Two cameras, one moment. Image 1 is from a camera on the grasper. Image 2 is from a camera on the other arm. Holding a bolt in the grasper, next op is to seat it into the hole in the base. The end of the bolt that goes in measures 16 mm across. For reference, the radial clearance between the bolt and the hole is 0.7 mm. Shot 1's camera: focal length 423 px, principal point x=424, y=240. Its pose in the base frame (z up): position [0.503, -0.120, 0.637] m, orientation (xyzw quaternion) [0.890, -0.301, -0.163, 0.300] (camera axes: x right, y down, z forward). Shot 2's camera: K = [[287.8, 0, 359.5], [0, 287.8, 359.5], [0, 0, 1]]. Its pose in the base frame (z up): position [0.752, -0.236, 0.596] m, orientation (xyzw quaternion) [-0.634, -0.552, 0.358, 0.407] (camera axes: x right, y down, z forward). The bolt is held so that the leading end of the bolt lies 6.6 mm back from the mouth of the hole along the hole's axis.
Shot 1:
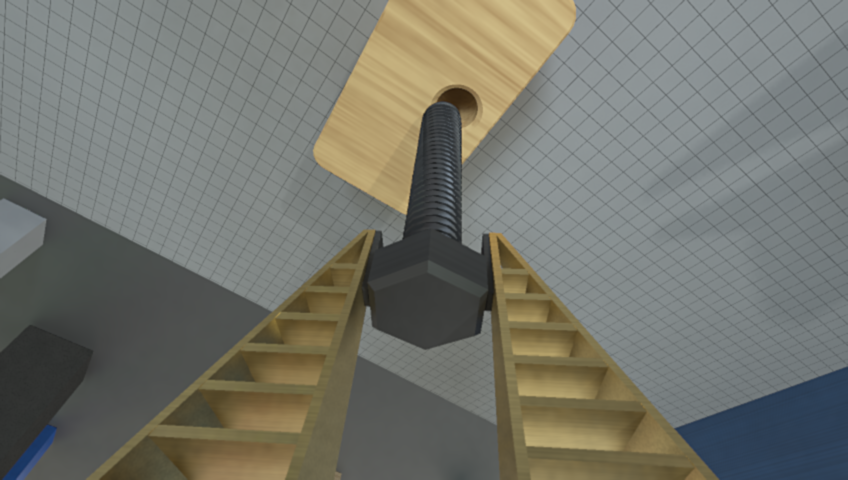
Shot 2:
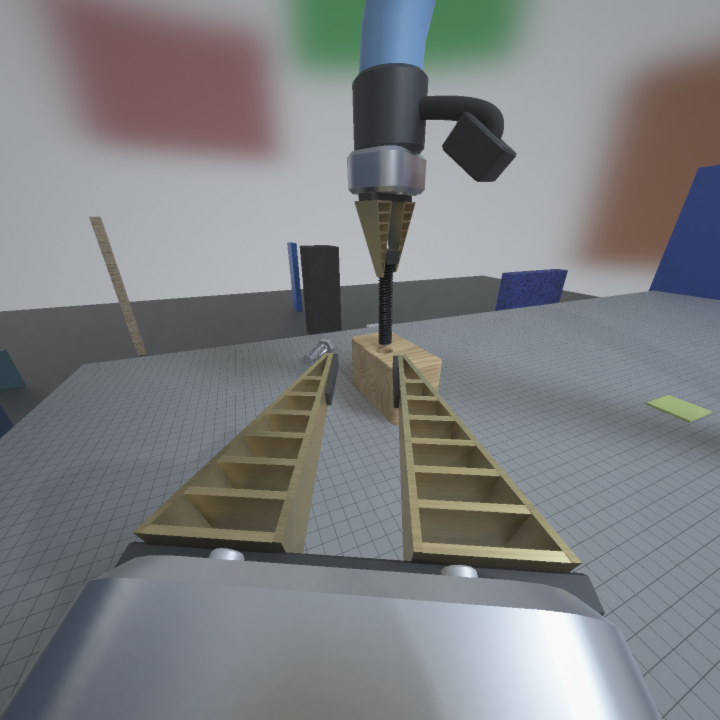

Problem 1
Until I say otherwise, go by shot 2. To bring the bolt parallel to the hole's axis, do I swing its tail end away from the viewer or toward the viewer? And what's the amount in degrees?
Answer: away, 2°
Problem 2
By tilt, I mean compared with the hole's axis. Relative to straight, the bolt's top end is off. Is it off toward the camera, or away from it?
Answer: toward
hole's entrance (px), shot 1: x=456, y=110
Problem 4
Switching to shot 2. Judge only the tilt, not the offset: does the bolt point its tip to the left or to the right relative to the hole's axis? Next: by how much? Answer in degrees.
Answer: right, 1°
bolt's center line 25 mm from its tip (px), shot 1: x=439, y=149
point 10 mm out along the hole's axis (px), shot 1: x=455, y=121
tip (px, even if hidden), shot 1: x=441, y=120
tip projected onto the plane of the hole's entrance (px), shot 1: x=443, y=113
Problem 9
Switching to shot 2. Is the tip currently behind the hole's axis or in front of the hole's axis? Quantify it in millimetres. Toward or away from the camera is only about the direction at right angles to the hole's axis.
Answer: behind, 5 mm
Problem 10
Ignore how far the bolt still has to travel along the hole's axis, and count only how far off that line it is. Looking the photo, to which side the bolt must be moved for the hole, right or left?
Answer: Left
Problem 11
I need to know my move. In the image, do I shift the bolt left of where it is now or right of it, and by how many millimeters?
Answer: Left of it, 1 mm
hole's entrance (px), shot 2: x=383, y=350
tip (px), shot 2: x=385, y=342
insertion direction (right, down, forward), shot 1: [0.11, -0.63, 0.77]
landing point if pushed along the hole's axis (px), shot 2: x=384, y=348
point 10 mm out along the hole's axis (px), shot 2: x=383, y=341
